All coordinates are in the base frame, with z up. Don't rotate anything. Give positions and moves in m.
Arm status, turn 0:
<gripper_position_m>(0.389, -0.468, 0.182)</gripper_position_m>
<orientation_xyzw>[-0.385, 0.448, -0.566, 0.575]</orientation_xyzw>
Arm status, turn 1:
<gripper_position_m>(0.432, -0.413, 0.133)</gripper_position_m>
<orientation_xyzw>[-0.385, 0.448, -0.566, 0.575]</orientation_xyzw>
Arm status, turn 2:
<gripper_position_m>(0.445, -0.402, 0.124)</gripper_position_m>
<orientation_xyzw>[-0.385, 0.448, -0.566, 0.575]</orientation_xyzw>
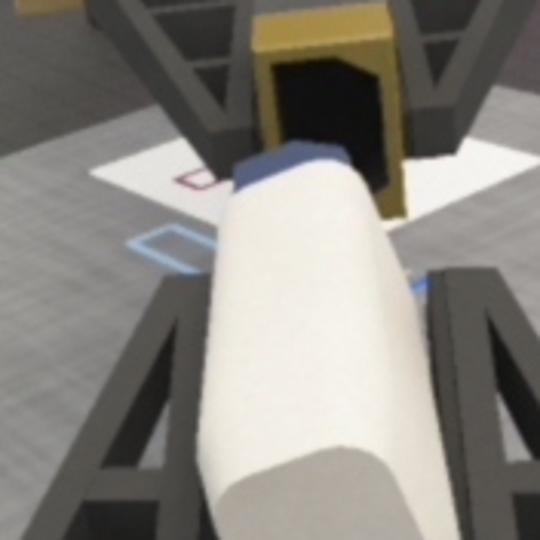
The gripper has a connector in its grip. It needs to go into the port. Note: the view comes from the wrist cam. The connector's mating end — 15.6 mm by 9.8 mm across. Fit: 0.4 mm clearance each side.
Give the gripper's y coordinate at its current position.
-0.402
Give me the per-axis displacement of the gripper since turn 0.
(0.056, 0.066, -0.058)
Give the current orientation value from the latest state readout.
[-0.385, 0.448, -0.566, 0.575]
